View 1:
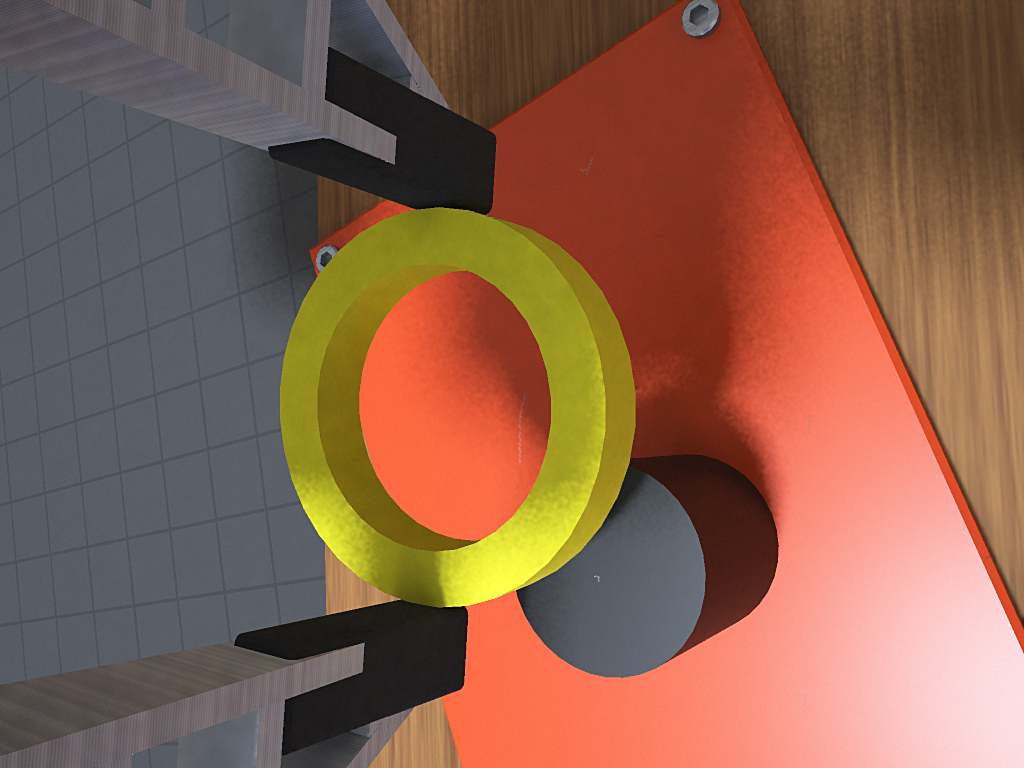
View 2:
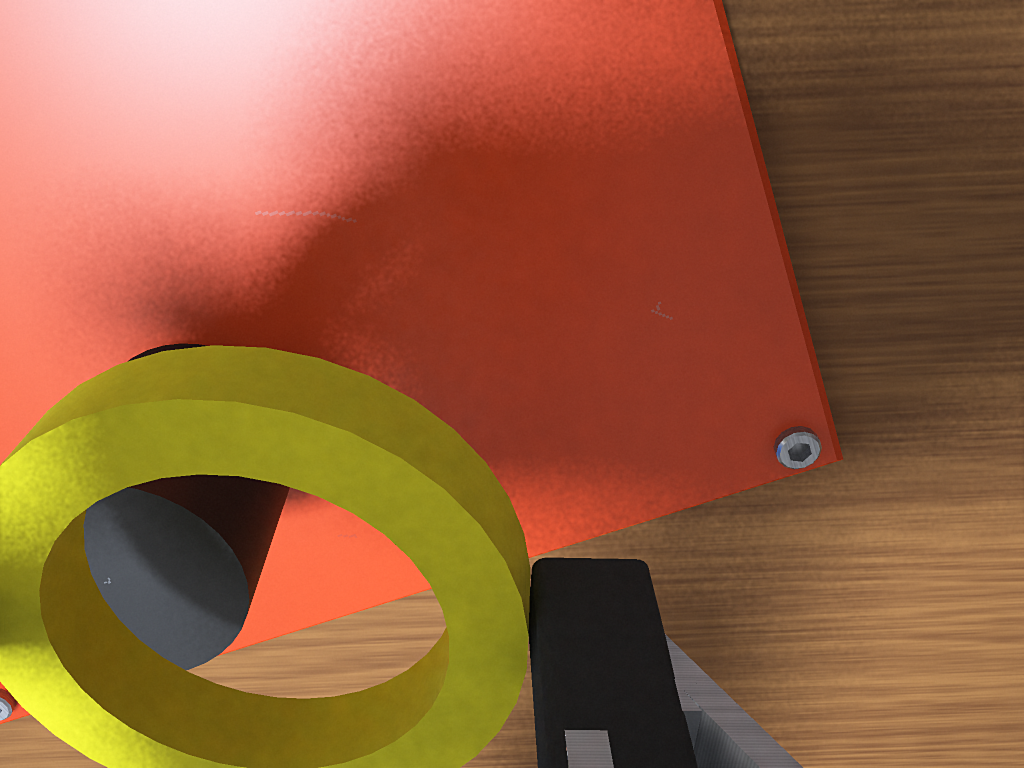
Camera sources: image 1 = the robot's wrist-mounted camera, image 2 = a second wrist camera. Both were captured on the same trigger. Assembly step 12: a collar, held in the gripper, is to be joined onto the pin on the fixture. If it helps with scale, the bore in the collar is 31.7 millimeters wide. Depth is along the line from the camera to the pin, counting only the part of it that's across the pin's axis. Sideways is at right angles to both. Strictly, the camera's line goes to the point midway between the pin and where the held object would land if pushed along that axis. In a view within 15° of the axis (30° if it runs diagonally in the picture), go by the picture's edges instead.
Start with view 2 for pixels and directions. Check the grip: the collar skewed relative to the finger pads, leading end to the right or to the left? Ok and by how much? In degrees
Right, 4°
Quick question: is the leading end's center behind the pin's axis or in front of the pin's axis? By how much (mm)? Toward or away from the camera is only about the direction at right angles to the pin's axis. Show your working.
View 2: leading end at (272, 571), pin at (121, 586)
View 1: leading end at (463, 405), pin at (602, 568)
Let g be the gap along the axis, d the offset away from view 2's camera, and s the offset to the right in view 2
s ≈ 11.9 mm
In view 2 it looks -5.6 mm out along the axis: 0.73 g + 0.69 d - 0.05 s = -5.6
In view 1 it looks 10.0 mm out along the axis: 0.46 g - 0.62 d - 0.63 s = 10.0
Solving: g = 11.6 mm, d = -19.6 mm
Answer: In front, 19.6 mm
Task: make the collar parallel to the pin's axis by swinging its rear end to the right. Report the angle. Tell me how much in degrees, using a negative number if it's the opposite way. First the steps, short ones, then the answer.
Leading end at (272, 571)
10 mm back along its center line: (237, 662)
If it were straight, that would be at (243, 660)
The difference has a component of 4.6 px to the left
At about 13.42 px/mm, that's 4.6 / 13.42 = 0.3 mm
Its rear end leans asin(0.3 / 10) = 2° that way, so its leading end points to the right
Answer: 2
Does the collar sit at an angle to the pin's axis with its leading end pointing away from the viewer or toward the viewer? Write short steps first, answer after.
Leading end at (272, 571)
10 mm back along its center line: (237, 662)
If it were straight, that would be at (243, 660)
The difference has a component of 3.6 px away from the viewer
At about 9.54 px/mm, that's 3.6 / 9.54 = 0.4 mm
Its rear end leans asin(0.4 / 10) = 2° that way, so its leading end points toward the viewer
Answer: Toward
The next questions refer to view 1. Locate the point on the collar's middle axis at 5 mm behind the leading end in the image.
(438, 406)
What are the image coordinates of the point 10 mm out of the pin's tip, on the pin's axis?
(562, 580)
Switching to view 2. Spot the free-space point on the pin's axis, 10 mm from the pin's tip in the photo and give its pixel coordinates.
(83, 660)
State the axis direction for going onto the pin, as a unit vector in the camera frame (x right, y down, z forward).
[-0.01, -0.50, 0.87]
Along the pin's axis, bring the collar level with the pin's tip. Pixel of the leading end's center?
(298, 488)
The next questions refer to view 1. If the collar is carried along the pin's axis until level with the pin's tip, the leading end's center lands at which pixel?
(516, 407)
